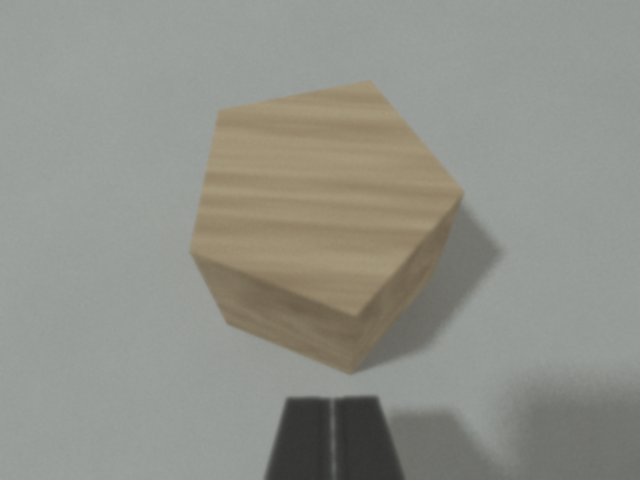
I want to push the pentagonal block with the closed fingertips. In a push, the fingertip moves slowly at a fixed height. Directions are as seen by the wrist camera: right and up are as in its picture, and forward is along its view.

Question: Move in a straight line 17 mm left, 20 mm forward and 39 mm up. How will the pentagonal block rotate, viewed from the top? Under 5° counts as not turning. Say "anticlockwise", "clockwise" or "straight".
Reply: clockwise
